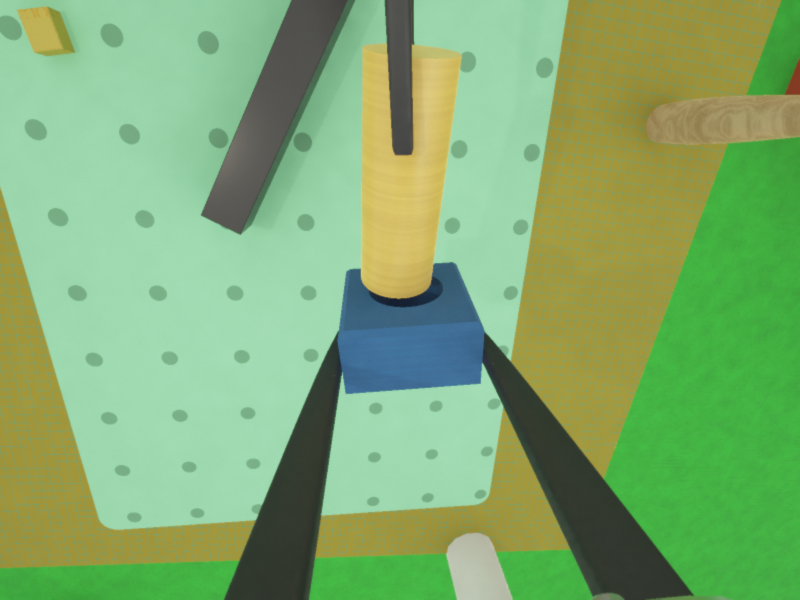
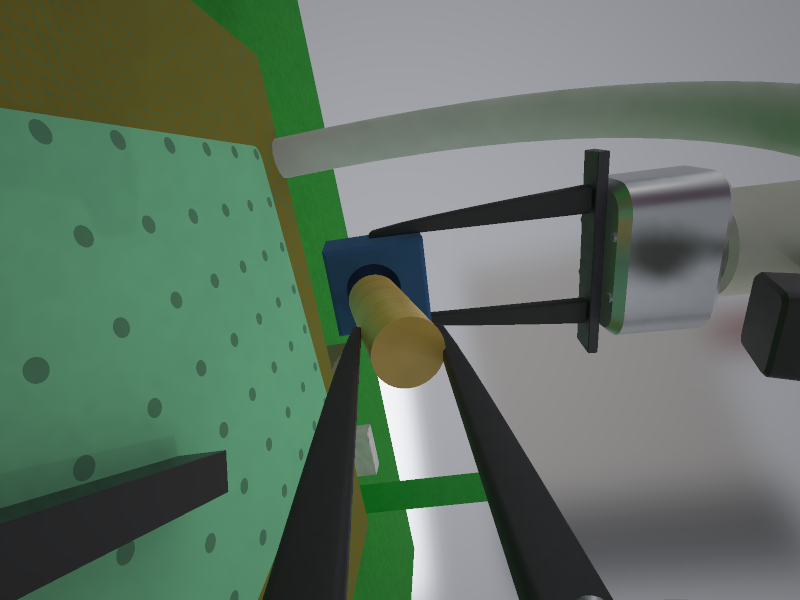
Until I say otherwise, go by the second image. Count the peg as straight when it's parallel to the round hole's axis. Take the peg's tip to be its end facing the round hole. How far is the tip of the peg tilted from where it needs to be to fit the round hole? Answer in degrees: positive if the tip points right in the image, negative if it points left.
-8°
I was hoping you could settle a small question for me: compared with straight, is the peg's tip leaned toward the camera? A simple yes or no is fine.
No
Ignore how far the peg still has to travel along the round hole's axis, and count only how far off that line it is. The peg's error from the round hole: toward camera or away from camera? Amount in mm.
Away from camera, 3.8 mm.
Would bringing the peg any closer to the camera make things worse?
No
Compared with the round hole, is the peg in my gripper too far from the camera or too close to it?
It's too far from the camera.
